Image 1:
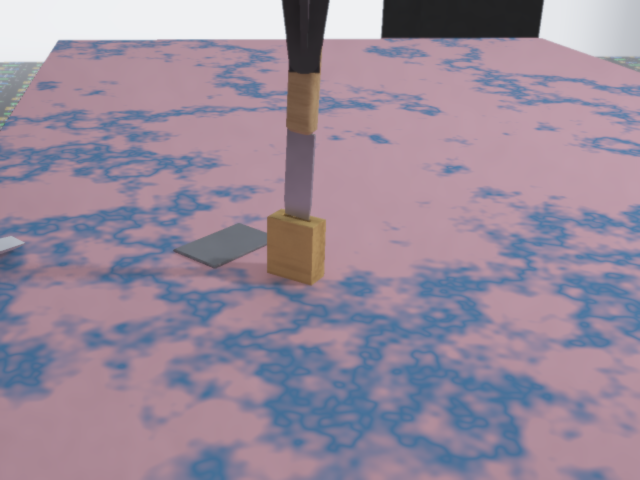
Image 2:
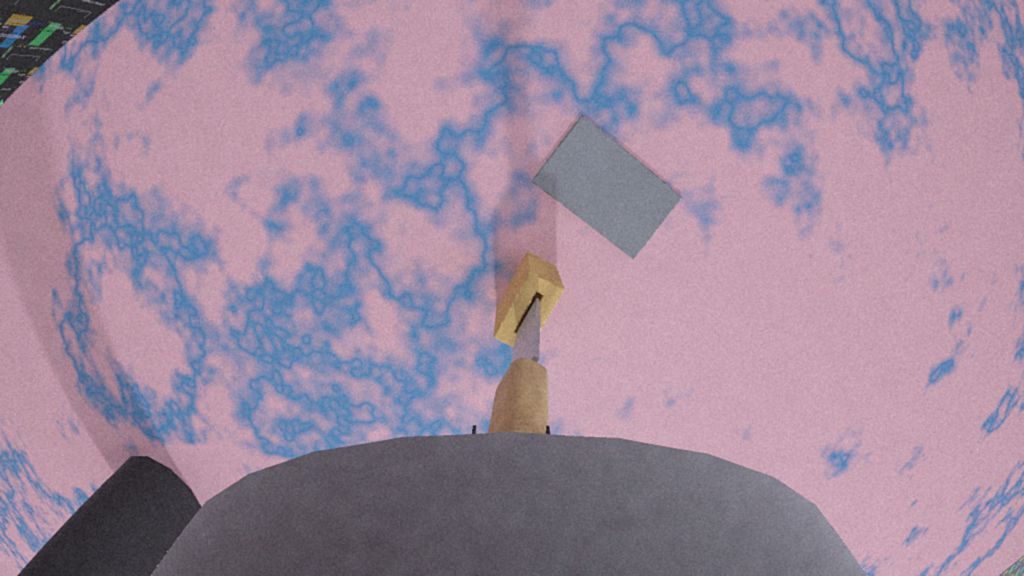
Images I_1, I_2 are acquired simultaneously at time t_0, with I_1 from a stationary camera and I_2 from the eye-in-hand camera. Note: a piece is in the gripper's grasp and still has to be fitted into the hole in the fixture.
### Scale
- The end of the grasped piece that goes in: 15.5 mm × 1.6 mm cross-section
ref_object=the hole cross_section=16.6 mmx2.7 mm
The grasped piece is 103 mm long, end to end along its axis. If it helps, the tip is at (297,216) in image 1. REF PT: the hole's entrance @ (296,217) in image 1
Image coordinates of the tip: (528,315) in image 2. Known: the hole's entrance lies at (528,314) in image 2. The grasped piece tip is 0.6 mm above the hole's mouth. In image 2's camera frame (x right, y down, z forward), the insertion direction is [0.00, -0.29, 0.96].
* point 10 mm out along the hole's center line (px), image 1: (296,199)
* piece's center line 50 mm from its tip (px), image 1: (301,123)
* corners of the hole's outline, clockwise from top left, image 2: (536,291), (543,295), (520,335), (513,332)
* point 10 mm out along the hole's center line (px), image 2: (529,324)
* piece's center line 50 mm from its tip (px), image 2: (521,388)
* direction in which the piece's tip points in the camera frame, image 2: [0.06, -0.32, 0.94]
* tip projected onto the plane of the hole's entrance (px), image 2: (528,314)
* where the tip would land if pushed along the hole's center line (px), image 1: (297,217)
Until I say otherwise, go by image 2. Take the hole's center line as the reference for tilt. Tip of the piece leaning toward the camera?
Yes
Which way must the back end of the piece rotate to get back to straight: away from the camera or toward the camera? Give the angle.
Toward the camera, 2°
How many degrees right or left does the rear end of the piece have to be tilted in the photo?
4° right.
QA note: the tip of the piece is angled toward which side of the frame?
Right
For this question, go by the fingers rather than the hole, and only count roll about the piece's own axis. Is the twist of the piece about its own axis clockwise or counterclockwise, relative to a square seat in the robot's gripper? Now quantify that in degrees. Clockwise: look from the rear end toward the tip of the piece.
clockwise, 27°
